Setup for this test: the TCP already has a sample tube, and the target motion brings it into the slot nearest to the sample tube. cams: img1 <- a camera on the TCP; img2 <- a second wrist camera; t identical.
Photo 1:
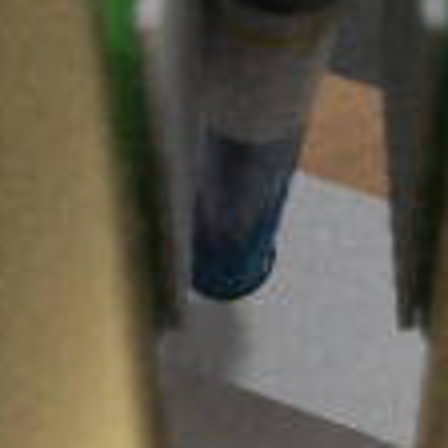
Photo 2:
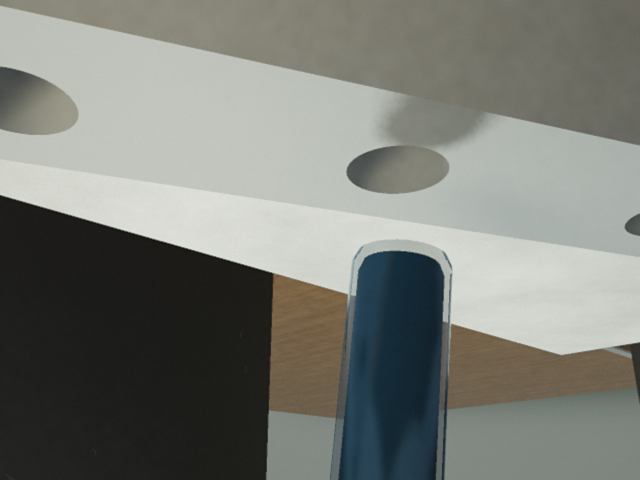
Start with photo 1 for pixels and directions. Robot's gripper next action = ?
Swing the sample tube's tail end 5.8° to the left, pivoting on its tip. Shift the sample tube 3.3 mm further from the camera. Then slide it straight in.
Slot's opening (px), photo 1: [226, 252]
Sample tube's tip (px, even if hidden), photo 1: [223, 251]
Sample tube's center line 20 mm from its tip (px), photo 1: [237, 176]
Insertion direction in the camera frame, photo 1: [0.00, 0.47, 0.88]
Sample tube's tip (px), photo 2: [402, 256]
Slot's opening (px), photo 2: [397, 171]
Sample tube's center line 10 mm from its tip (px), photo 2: [394, 365]
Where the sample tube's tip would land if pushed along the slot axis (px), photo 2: [398, 155]
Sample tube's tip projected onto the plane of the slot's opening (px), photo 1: [227, 283]
